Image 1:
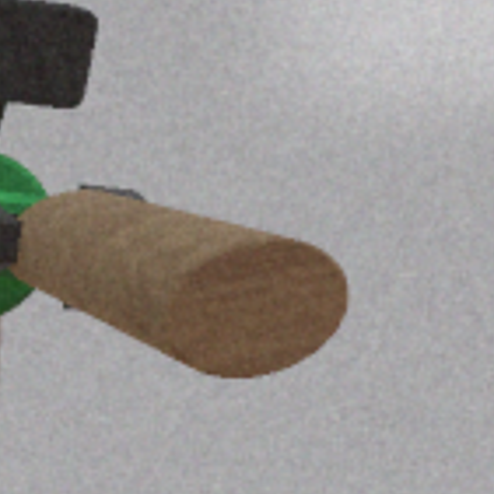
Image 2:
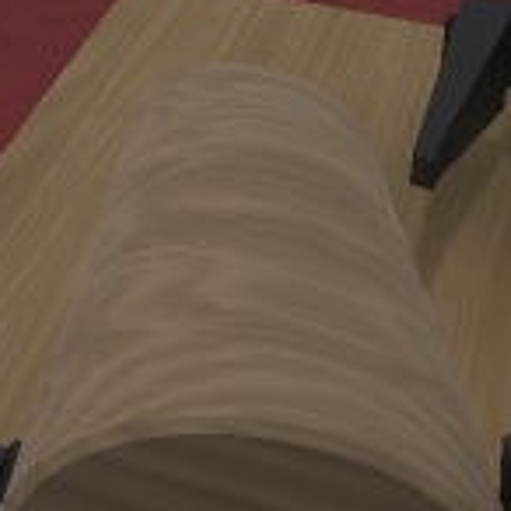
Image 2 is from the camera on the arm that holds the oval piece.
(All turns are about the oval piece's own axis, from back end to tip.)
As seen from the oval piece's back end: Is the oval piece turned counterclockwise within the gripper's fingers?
no

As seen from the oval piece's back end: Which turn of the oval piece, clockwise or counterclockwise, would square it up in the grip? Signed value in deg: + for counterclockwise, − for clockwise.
19

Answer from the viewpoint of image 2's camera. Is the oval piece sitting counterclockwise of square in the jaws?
no

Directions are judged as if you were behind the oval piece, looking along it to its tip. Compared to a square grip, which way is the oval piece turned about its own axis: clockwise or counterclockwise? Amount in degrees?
clockwise, 19 degrees
